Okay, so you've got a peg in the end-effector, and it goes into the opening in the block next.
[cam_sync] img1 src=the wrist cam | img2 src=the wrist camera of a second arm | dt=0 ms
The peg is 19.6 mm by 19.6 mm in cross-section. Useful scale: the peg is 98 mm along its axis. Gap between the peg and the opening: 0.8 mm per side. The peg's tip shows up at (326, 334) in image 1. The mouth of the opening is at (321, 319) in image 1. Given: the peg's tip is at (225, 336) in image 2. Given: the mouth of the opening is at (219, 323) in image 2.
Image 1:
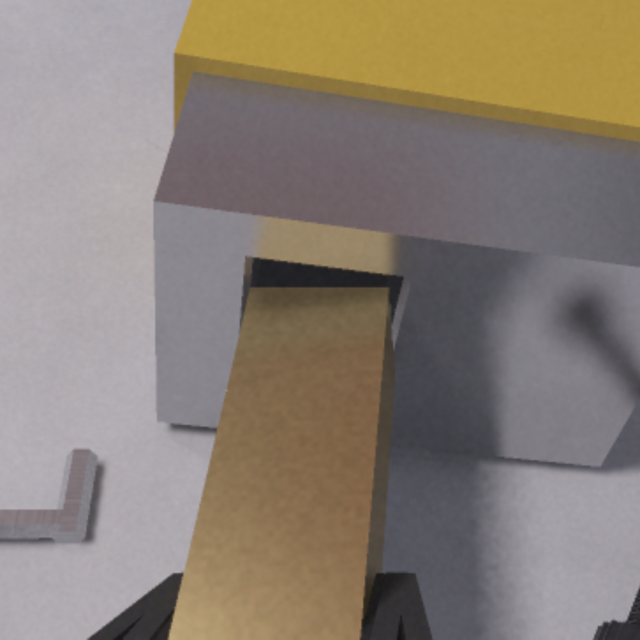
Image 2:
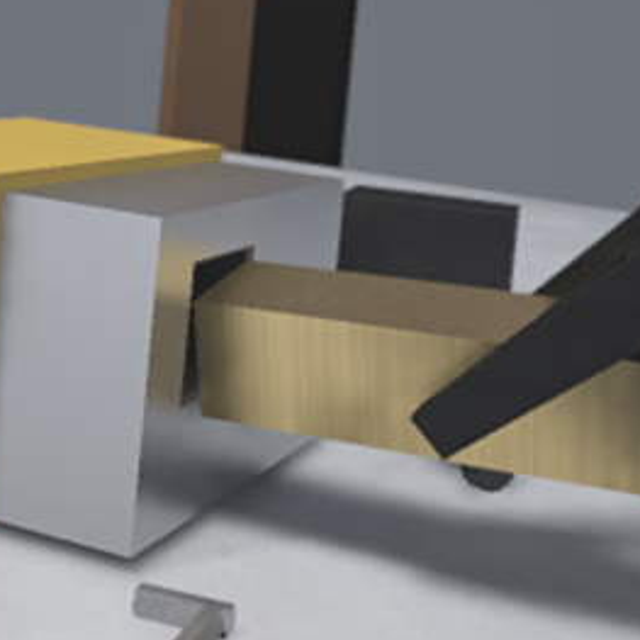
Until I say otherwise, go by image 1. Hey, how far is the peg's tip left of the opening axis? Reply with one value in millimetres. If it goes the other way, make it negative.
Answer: -1.0
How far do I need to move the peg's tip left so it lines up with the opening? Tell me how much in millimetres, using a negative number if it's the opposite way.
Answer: +1.0
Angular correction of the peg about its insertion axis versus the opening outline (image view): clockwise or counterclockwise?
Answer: clockwise
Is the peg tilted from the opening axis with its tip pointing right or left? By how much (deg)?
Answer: 1° right
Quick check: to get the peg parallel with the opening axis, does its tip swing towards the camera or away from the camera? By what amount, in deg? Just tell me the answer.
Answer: 3° towards
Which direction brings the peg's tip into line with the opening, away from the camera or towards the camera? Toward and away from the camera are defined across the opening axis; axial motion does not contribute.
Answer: towards
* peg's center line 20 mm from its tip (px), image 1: (309, 447)
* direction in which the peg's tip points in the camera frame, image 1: [0.00, -0.66, 0.75]
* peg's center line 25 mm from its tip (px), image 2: (367, 357)
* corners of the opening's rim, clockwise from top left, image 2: (195, 267), (251, 251), (240, 373), (183, 401)
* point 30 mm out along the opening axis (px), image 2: (392, 357)
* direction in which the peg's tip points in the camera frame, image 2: [-0.90, -0.05, 0.44]
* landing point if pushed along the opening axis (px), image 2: (220, 335)
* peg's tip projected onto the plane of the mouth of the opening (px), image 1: (326, 329)
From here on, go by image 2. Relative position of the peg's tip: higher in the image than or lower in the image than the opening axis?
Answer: lower
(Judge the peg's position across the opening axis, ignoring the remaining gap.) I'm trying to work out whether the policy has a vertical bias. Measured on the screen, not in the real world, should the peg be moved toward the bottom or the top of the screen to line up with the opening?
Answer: Top
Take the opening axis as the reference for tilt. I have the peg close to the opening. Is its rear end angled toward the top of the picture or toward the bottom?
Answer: Top
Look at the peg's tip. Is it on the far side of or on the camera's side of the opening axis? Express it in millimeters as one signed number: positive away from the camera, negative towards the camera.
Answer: +1.6
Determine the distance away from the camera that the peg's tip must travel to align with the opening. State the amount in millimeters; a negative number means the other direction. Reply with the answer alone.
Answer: -1.6
